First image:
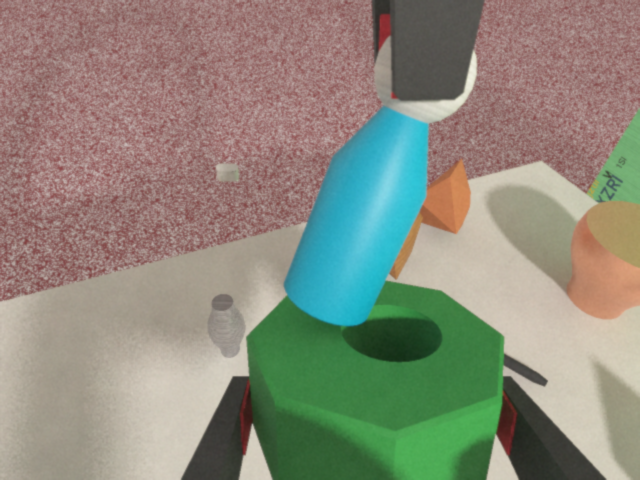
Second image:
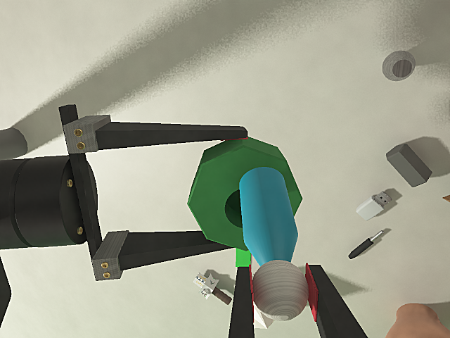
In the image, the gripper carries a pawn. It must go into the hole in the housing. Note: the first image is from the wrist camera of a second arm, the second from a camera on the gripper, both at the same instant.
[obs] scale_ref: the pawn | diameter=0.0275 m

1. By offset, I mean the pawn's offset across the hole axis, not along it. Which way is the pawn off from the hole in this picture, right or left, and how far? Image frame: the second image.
Right, 12.5 mm
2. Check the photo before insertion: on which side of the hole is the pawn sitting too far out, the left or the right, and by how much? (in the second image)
The right, 12.5 mm
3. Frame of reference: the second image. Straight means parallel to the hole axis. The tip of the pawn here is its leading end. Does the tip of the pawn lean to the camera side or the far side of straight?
It leans to the camera side, by 20°.
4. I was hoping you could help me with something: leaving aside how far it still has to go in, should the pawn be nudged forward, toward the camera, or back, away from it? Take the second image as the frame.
back
